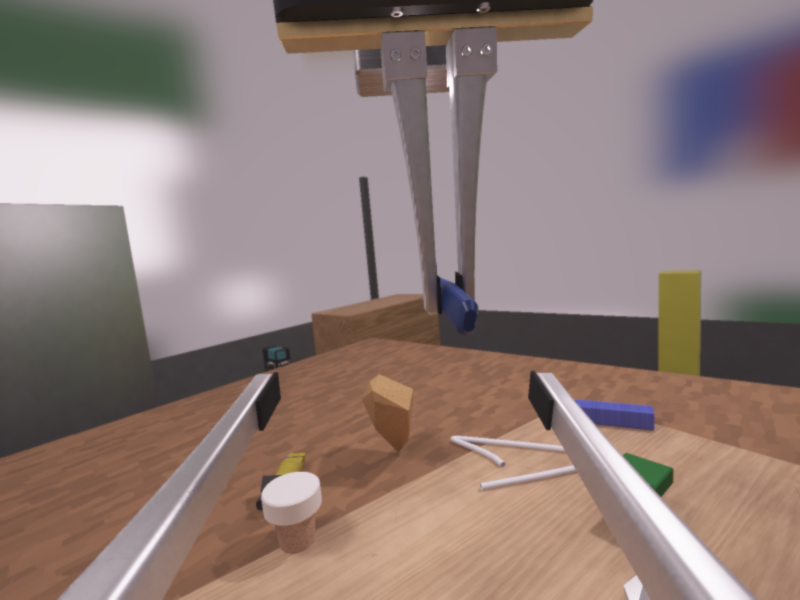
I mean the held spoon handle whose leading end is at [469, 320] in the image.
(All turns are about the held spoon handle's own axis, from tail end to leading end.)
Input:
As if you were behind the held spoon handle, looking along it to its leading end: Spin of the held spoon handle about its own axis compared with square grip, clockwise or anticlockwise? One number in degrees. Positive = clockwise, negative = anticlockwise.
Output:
-12
